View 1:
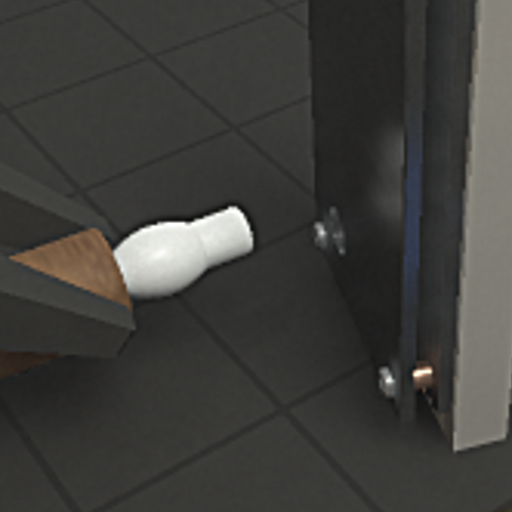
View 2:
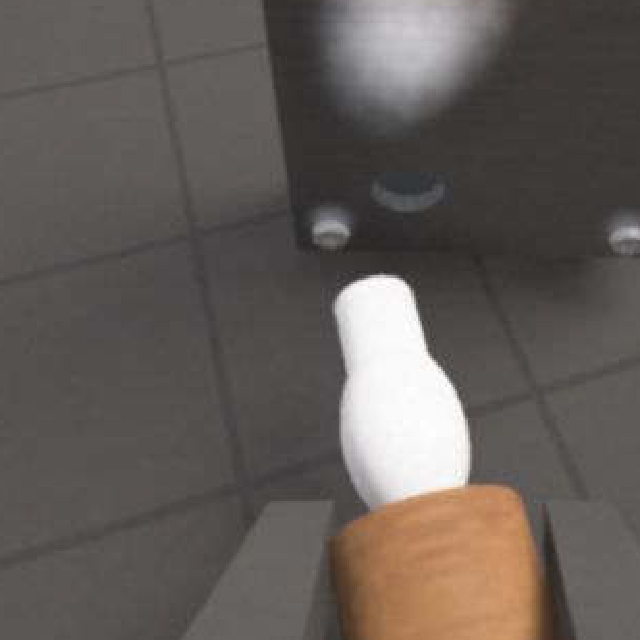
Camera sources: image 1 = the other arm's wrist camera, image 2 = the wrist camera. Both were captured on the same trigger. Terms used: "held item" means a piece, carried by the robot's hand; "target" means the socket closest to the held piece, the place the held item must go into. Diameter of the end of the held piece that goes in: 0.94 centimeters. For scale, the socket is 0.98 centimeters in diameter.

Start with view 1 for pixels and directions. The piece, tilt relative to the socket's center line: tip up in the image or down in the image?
Up

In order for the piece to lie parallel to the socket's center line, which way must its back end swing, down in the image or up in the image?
Up

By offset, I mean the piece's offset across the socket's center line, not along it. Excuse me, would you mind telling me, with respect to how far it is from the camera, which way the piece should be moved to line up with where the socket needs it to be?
Nearer the camera

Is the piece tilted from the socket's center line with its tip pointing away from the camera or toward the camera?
Away

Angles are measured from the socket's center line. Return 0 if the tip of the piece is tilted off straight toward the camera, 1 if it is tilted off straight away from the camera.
1

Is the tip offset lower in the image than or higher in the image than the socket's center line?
Higher
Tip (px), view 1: (242, 229)
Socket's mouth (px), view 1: (337, 230)
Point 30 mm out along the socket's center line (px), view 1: (187, 261)
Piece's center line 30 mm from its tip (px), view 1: (98, 283)
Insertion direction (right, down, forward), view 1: [0.95, -0.19, 0.22]
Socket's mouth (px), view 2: (407, 190)
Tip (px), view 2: (372, 298)
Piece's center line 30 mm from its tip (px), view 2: (431, 553)
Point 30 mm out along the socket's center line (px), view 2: (402, 396)
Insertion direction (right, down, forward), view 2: [0.01, -0.74, 0.67]
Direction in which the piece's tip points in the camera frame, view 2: [-0.23, -0.72, 0.65]
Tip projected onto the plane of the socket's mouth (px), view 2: (378, 182)
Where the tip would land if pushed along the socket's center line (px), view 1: (331, 211)
